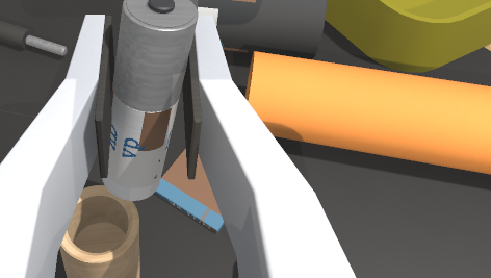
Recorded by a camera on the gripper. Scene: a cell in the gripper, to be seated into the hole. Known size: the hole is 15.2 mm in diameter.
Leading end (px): (130, 177)
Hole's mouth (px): (97, 221)
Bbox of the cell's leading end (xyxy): [101, 154, 159, 201]
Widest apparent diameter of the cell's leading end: 58 px
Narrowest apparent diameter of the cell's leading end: 46 px
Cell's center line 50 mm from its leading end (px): (160, 6)
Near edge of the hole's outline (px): (98, 251)
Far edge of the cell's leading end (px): (128, 154)
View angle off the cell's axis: 39°
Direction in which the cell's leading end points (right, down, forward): [-0.12, 0.78, 0.61]
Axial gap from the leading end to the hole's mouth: 7.7 mm
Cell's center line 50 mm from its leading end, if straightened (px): (126, 22)
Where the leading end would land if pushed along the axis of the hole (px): (131, 193)
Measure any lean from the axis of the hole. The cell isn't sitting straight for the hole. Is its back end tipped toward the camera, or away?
Away
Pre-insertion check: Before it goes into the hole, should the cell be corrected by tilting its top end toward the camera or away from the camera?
Its top end should be tilted 5° toward the camera.
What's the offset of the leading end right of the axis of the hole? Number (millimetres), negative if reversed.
9.0
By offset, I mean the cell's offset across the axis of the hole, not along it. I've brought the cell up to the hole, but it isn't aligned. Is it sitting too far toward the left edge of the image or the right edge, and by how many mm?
The right edge, 9.0 mm
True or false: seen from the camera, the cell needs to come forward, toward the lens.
True
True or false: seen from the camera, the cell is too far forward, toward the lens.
False
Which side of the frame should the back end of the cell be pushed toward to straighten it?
Left
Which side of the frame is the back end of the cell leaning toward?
Right
